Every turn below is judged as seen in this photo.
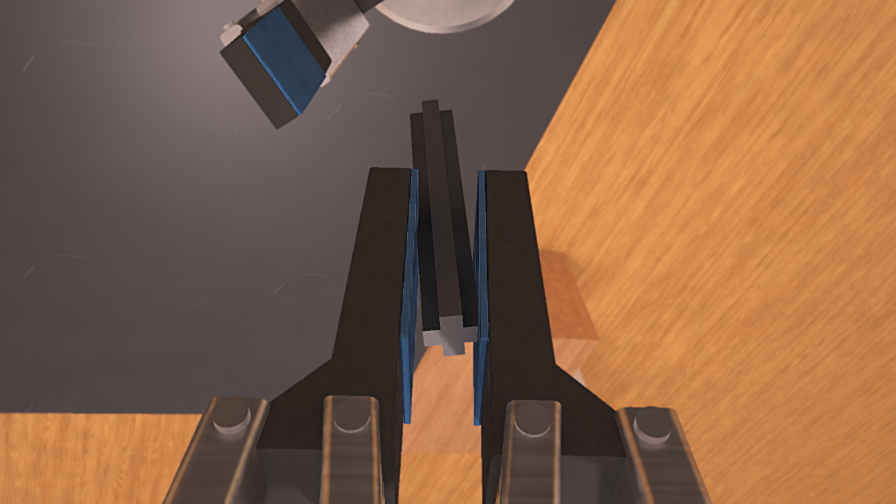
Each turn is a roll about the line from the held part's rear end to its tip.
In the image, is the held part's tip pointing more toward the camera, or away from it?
away

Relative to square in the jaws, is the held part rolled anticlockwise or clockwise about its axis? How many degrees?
5° anticlockwise
